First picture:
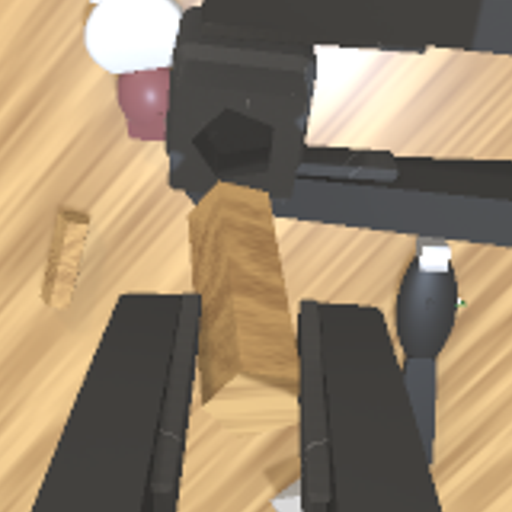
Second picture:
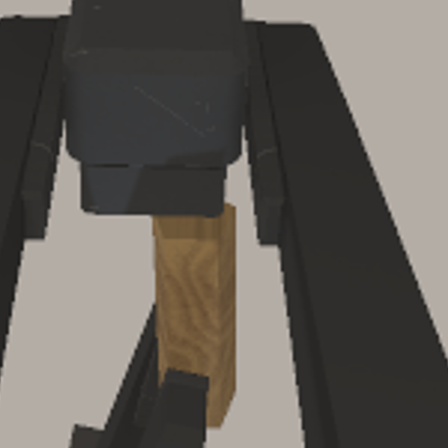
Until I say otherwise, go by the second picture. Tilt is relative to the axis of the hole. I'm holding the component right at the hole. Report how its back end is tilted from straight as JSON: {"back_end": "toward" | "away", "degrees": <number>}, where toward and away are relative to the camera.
{"back_end": "toward", "degrees": 8}
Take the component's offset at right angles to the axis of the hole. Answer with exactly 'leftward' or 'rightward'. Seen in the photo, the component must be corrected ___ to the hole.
leftward
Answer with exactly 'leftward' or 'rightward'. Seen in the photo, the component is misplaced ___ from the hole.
rightward
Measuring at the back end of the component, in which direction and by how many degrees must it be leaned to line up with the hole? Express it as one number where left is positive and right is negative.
+3°
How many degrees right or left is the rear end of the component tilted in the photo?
3° right.
